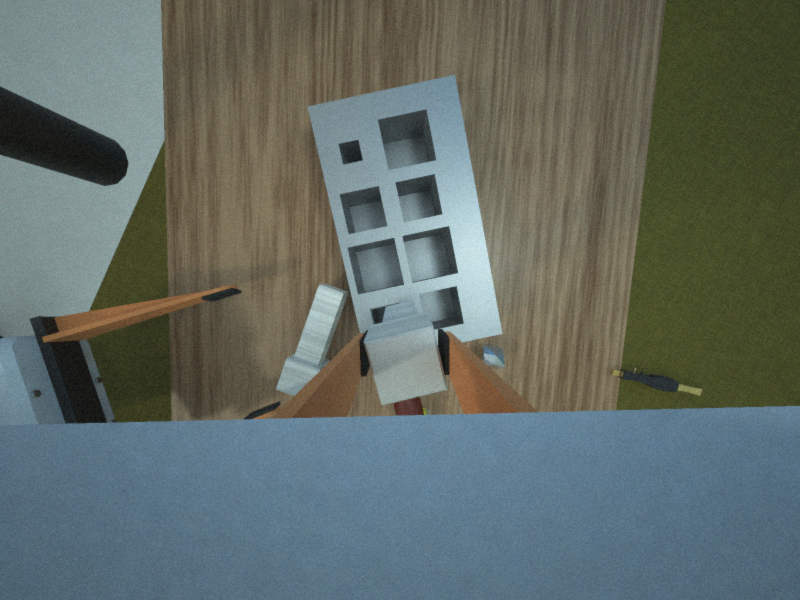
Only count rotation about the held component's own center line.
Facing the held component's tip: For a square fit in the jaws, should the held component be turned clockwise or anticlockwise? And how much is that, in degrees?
13° anticlockwise
